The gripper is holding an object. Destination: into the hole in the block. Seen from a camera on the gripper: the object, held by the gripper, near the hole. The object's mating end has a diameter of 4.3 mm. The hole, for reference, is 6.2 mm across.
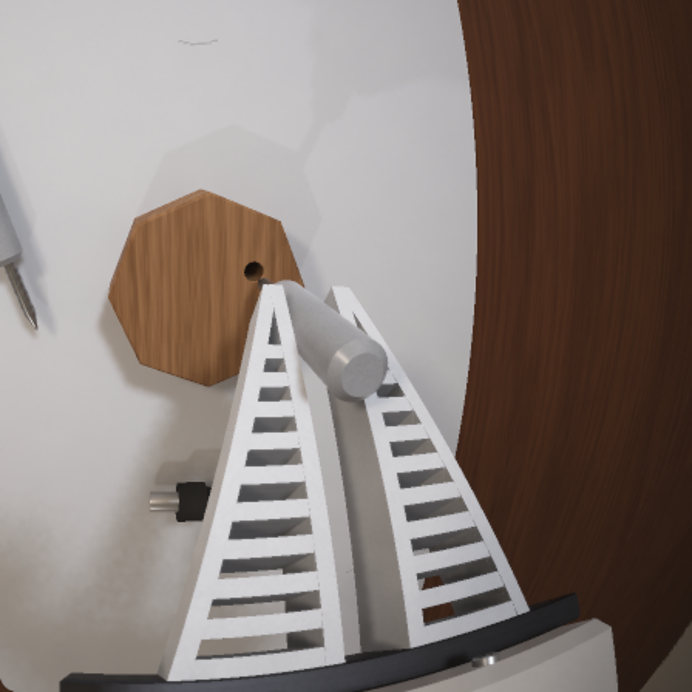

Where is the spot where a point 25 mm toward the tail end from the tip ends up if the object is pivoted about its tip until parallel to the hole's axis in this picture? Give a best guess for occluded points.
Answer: (282, 301)

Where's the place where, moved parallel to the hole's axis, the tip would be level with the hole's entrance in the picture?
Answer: (257, 279)

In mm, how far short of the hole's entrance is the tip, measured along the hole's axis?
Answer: 2 mm

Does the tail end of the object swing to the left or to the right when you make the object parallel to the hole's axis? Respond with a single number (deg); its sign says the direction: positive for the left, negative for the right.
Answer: 0.0

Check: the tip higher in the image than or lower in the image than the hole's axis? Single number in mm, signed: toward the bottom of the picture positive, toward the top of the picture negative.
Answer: 2

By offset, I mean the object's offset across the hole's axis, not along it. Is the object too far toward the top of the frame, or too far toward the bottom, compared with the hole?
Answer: Too far toward the bottom

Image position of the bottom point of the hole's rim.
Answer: (253, 281)

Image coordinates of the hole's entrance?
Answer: (254, 271)

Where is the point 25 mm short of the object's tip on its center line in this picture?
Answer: (282, 301)
